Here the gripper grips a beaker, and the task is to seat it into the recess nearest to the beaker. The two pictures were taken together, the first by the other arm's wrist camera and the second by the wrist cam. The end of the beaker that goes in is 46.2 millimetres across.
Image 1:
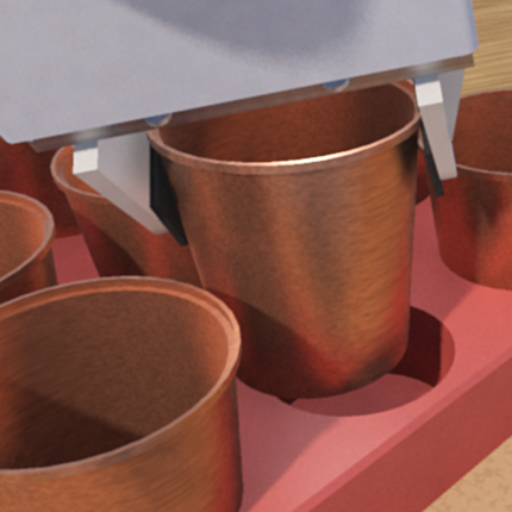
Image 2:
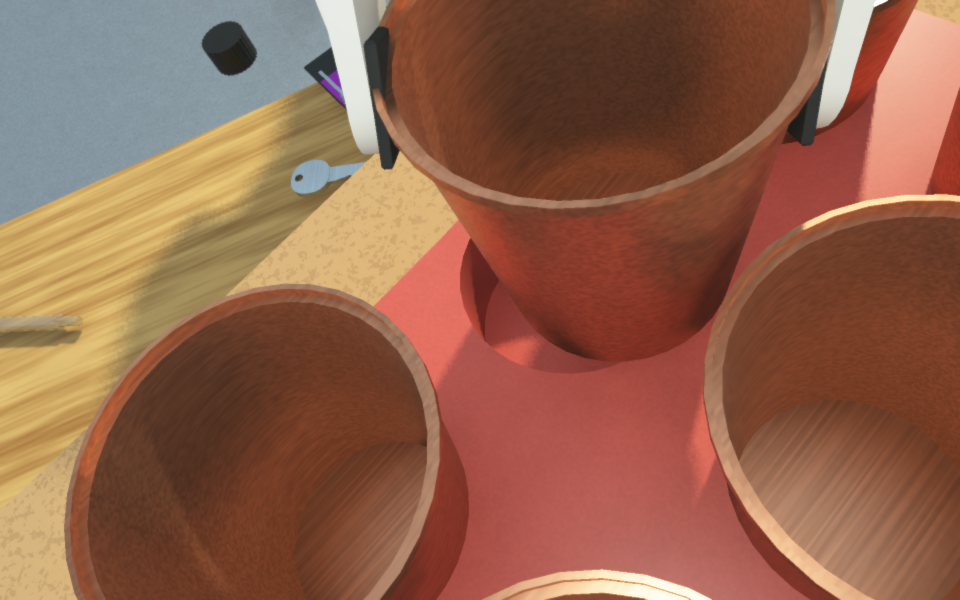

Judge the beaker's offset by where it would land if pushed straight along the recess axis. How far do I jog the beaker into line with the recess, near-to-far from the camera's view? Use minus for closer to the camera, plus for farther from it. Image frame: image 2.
+2.4 mm

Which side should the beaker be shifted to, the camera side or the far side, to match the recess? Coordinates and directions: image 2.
The far side, 2.4 mm.

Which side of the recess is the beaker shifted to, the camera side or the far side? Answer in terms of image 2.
The camera side, 2.4 mm.

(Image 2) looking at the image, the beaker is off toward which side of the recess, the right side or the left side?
the right side
